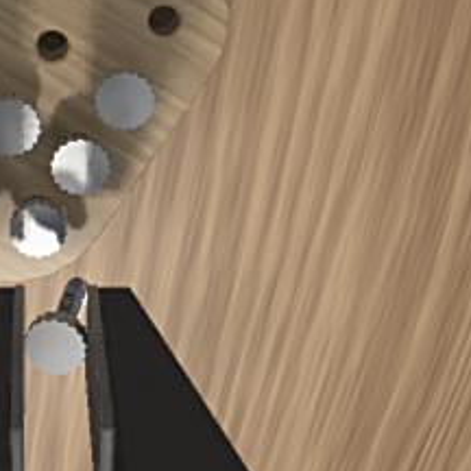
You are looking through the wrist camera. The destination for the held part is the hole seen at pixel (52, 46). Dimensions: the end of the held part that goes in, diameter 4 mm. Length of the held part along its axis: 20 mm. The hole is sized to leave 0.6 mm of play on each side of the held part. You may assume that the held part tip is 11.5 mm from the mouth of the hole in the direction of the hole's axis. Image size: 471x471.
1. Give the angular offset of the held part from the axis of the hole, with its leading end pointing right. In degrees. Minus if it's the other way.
+12
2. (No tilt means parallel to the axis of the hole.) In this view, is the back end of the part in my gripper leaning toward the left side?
Yes
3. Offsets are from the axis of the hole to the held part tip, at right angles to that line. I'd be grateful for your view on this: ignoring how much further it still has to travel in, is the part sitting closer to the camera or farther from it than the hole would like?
farther
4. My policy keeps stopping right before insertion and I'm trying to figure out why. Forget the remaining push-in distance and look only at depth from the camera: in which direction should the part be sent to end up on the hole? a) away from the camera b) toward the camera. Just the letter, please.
b
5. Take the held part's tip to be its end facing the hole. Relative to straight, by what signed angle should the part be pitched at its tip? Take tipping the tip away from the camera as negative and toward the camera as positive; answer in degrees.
+2°
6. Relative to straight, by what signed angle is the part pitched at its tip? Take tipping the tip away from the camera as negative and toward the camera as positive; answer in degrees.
-2°
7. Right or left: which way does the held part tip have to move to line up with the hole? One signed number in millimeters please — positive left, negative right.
+0.9
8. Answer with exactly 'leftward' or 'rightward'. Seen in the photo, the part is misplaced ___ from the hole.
rightward
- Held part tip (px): [77, 287]
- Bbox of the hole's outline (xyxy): [36, 31, 68, 61]
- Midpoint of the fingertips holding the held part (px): [55, 328]
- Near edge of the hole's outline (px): [51, 31]
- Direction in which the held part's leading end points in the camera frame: [0.21, -0.48, 0.85]
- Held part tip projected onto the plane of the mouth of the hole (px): [75, 257]
